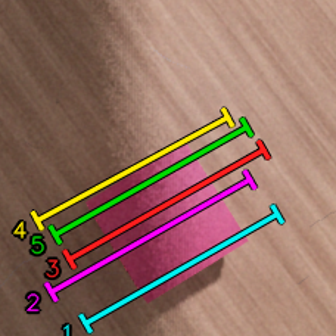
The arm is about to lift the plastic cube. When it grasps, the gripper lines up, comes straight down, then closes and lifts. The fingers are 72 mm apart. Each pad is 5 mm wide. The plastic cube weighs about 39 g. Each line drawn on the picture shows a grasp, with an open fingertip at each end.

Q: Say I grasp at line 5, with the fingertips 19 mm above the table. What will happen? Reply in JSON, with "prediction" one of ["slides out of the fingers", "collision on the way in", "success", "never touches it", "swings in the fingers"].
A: {"prediction": "success"}
